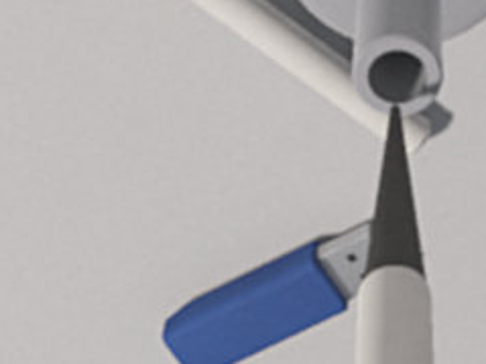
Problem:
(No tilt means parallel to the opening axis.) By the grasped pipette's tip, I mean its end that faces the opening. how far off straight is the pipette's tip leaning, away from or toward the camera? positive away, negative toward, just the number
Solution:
+3.0°
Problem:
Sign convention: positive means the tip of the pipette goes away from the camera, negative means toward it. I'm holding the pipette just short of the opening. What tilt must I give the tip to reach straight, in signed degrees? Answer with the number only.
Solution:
-3.0
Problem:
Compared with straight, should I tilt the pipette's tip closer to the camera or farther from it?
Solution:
Closer to the camera.
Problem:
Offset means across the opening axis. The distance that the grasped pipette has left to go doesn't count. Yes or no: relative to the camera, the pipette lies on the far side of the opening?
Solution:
Yes
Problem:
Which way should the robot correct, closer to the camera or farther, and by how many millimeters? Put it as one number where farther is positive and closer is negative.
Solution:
-3.0 mm
